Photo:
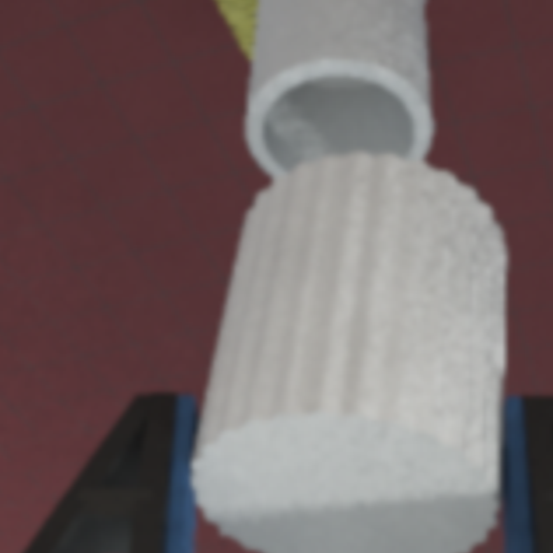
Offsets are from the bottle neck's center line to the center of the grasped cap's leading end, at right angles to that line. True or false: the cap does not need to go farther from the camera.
True

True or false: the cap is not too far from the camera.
False

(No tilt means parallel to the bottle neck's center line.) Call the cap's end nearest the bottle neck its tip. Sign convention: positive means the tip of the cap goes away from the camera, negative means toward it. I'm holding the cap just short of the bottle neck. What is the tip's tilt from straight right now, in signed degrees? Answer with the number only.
2

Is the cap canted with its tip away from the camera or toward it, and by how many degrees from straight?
Tip away from the camera, 2°

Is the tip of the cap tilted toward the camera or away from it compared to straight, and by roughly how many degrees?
Away from the camera, 2°

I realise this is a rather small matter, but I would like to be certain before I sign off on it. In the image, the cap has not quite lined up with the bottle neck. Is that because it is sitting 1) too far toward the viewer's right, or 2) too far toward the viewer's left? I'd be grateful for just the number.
1

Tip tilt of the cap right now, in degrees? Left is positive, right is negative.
-5°

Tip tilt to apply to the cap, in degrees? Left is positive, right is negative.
+5°

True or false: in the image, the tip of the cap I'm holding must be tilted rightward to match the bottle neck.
False
